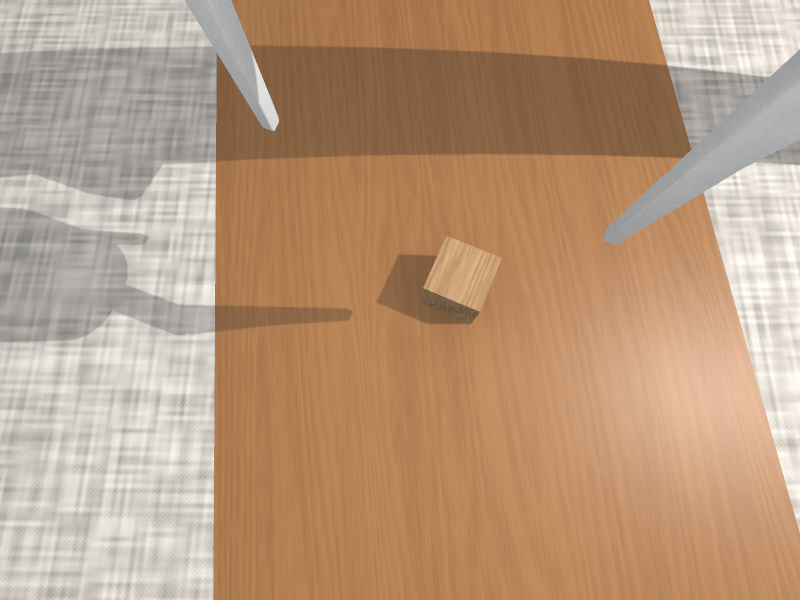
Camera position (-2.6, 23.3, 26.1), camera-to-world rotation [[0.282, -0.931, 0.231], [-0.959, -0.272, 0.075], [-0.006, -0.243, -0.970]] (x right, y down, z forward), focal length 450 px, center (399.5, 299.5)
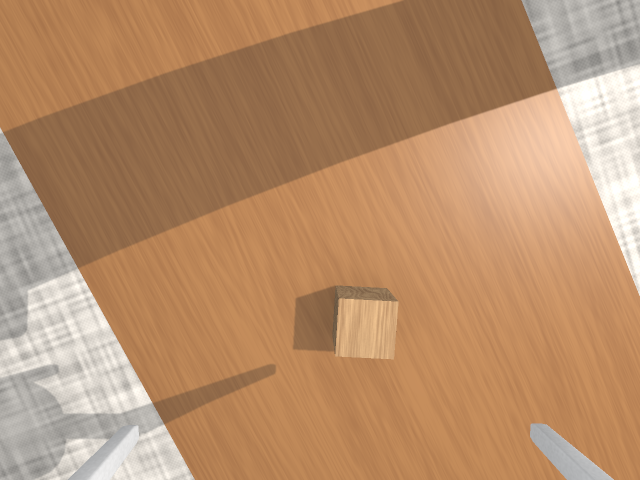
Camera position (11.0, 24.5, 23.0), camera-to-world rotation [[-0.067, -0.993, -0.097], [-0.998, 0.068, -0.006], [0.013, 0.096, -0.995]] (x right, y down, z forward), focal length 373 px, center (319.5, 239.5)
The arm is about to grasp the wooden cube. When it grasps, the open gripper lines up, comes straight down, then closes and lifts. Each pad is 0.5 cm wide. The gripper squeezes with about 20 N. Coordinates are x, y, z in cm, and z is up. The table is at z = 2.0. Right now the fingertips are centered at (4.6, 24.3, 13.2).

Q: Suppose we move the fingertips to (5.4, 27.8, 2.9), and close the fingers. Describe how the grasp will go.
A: A finger hits the wooden cube on the way in.

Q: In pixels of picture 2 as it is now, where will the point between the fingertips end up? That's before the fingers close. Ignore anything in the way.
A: (262, 308)

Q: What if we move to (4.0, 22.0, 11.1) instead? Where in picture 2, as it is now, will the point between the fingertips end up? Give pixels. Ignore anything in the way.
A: (402, 405)

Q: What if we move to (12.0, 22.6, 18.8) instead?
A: (476, 104)
